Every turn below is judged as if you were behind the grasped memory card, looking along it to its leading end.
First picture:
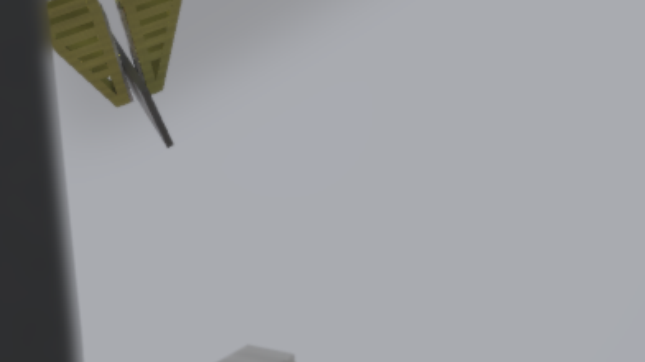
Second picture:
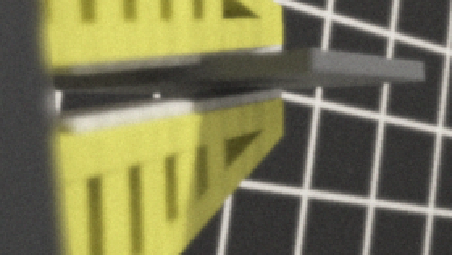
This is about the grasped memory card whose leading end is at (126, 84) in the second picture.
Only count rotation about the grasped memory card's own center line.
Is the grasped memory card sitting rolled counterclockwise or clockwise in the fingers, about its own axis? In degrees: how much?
clockwise, 6 degrees
